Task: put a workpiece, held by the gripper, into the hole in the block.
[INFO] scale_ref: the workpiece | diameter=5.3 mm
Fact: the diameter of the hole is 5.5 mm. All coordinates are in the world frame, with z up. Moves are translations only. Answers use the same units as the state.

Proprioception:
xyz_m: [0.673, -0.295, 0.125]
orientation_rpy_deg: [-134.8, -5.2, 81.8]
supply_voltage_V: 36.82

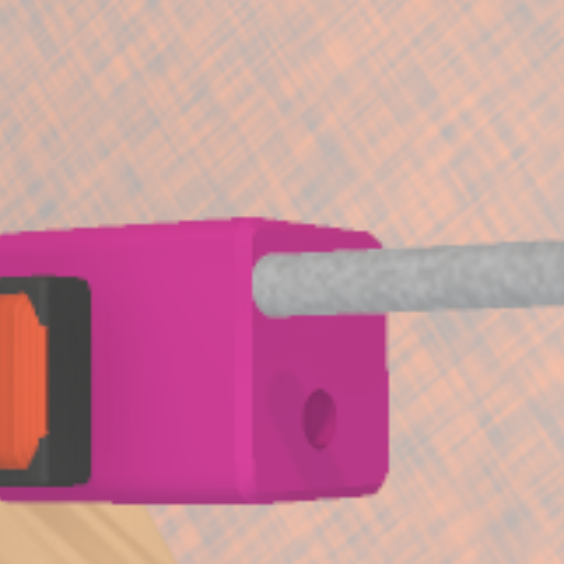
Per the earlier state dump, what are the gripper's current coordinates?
[0.673, -0.295, 0.125]
